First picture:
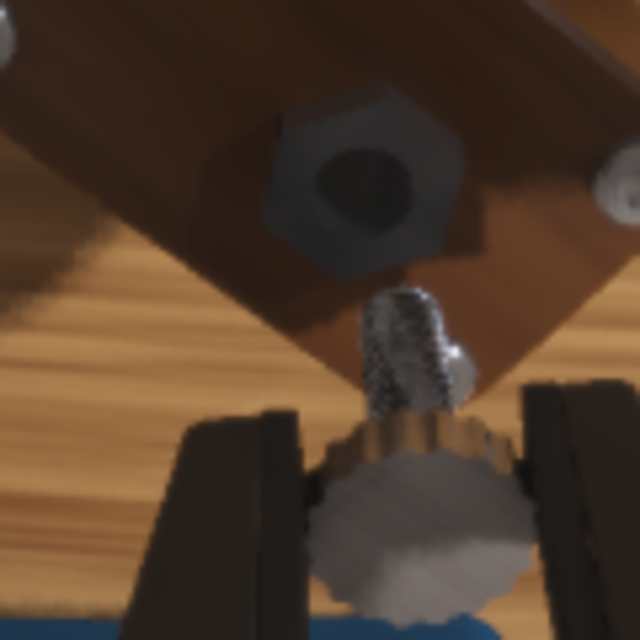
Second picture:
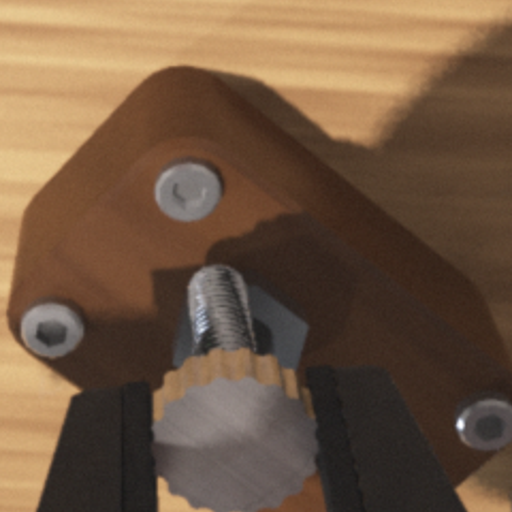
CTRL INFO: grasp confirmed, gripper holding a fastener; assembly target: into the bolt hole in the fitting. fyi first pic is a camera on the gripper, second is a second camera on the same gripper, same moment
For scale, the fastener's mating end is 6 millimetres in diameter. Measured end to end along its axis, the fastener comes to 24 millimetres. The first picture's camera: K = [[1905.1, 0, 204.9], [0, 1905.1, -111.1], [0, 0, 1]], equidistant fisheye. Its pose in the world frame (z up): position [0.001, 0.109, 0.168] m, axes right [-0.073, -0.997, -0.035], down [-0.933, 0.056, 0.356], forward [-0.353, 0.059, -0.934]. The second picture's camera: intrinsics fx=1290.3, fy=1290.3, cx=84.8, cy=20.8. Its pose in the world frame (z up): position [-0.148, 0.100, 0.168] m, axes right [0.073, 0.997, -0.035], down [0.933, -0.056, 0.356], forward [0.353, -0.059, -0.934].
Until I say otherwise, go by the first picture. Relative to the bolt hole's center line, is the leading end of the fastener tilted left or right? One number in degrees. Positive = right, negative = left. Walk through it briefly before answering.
Leading end at (400, 319)
20 mm back along its center line: (417, 496)
If it were straight, that would be at (417, 496)
The difference has a component of 0.0 px right
At about 16.15 px/mm, that's 0.0 / 16.15 = 0.0 mm
Its rear end leans asin(0.0 / 20) = 0° that way
Final answer: 0
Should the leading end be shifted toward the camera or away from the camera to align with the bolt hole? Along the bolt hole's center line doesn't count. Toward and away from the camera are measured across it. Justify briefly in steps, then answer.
The first picture: leading end at (400, 319), bolt hole at (363, 193)
The second picture: leading end at (217, 288), bolt hole at (240, 345)
Let g be the gap along the axis, d the offset away from the first picture's camera, and s the offset to the right in the first picture
s ≈ 1.9 mm
In the first picture it looks 9.1 mm out along the axis: 0.5 g + 0.86 d - 0.01 s = 9.1
In the second picture it looks -5.7 mm out along the axis: 0.58 g - 0.82 d - 0.03 s = -5.7
Solving: g = 2.9 mm, d = 8.9 mm
Final answer: toward
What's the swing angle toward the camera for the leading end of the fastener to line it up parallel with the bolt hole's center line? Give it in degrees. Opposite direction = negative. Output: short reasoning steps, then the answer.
If it were straight, the fastener would be seen about 34° from end-on
It's seen about 34° from end-on
Its rear end leans 34 - 34 = 0°
Final answer: 0
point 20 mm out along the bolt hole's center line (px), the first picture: (375, 357)
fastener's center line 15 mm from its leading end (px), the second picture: (227, 379)
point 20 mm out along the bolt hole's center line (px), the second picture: (257, 474)
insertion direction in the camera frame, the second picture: [0.04, -0.36, 0.93]
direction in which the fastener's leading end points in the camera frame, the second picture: [0.04, -0.36, 0.93]
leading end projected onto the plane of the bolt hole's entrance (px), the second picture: (215, 273)
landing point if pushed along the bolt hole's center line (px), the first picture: (398, 297)
